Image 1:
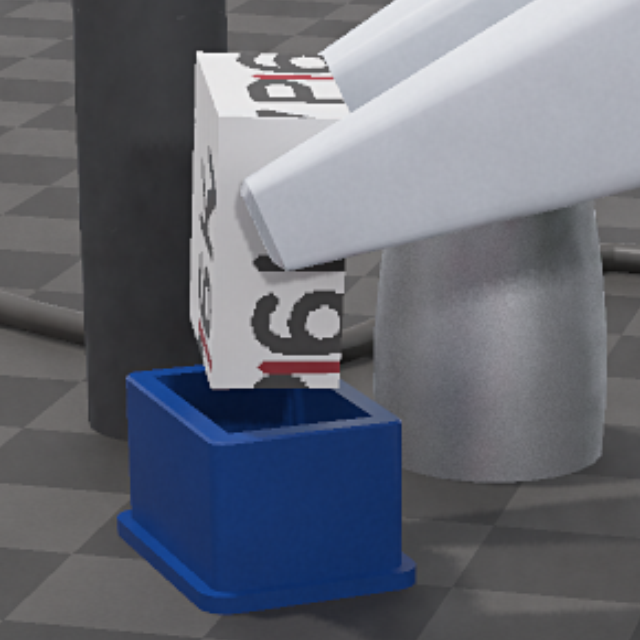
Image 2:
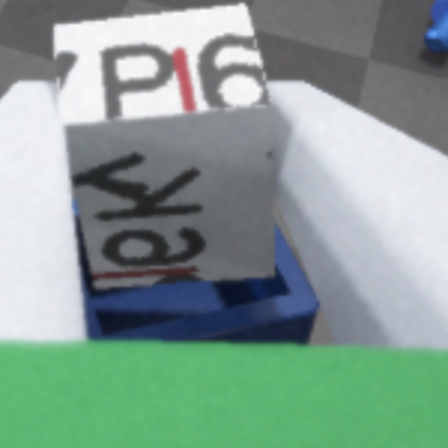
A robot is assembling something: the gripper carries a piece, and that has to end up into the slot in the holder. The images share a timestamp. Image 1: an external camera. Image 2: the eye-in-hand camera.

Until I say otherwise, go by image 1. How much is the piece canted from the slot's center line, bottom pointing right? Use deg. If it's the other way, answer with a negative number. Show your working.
Bottom at [262, 350]
30 mm back along its center line: [270, 143]
If it were straight, that would be at [258, 134]
The difference has a component of 12.0 px right
At about 7.5 px/mm, that's 12.0 / 7.5 = 1.6 mm
Its top leans asin(1.6 / 30) = 3° that way, so its bottom points left
So: -3
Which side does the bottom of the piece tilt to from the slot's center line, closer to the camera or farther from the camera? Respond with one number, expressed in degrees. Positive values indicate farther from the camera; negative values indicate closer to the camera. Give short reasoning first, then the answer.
If it were straight, the piece would be seen about 74° from end-on
It's seen about 67° from end-on
Its top leans 74 - 67 = 7° closer to the camera, so its bottom points farther from the camera
So: 7
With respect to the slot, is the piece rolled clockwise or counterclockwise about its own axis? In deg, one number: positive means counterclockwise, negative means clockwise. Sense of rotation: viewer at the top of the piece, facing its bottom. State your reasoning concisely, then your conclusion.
Across its bottom, its midline runs from [199, 350] to [324, 350]
Matched to the slot, that would run from [203, 357] to [320, 344]
So it's rolled about 14° clockwise
So: -14
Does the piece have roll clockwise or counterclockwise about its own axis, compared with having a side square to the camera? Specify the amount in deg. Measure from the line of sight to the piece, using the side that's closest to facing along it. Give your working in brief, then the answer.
Across its bottom, its midline runs from [199, 350] to [324, 350]
Square to the camera, that would run from [199, 347] to [325, 354]
So it's rolled about 8° counterclockwise
So: Counterclockwise, 8 deg
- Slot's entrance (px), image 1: [261, 396]
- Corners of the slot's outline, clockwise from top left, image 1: [153, 376], [291, 361], [373, 416], [228, 433]
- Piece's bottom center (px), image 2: [175, 230]
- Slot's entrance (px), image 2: [172, 254]
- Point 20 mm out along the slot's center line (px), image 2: [181, 172]
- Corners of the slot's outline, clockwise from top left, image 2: [63, 217], [233, 182], [291, 293], [102, 335]
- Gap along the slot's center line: 6.5 mm
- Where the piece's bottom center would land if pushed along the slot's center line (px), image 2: [173, 255]
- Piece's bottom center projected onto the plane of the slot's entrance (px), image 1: [263, 396]
